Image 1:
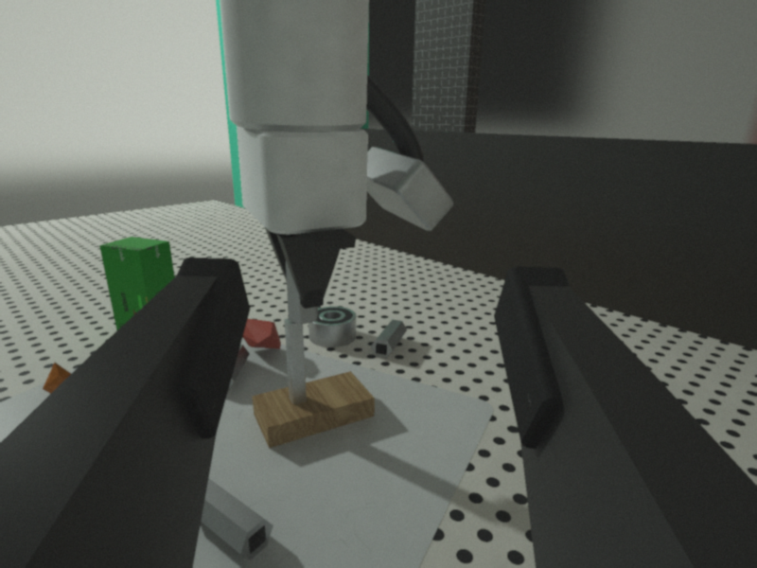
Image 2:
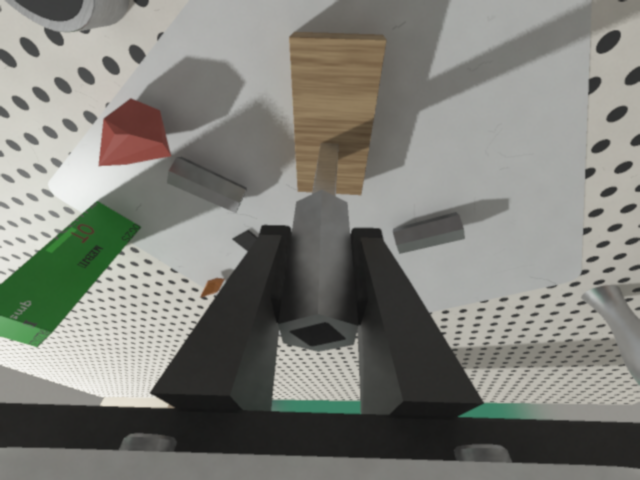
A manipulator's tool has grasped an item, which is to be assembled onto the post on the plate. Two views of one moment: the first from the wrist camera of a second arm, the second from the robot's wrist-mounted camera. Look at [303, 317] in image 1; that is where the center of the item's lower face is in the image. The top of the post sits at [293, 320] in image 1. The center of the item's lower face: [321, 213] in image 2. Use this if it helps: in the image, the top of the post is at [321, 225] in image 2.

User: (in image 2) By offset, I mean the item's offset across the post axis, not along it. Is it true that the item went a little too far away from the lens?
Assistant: No
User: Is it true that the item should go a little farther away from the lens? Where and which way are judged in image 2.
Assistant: Yes
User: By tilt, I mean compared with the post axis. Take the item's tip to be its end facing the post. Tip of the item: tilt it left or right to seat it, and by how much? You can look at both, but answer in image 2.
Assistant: Right by 3°
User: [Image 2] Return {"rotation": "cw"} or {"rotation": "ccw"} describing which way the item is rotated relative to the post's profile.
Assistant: {"rotation": "ccw"}
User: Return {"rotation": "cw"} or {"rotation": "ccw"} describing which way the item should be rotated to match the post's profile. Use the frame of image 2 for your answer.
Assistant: {"rotation": "cw"}
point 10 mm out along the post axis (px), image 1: [292, 305]
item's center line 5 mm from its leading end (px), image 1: [303, 310]
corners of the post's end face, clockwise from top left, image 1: [283, 319], [298, 316], [303, 321], [288, 324]
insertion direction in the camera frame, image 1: [-0.01, 0.94, 0.35]
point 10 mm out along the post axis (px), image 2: [319, 245]
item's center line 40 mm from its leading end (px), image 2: [318, 320]
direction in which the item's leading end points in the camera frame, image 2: [0.02, -0.71, 0.70]
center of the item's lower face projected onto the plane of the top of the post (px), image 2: [321, 211]
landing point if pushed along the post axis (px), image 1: [303, 318]
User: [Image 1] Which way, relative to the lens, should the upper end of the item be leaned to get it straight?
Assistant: Away from the lens
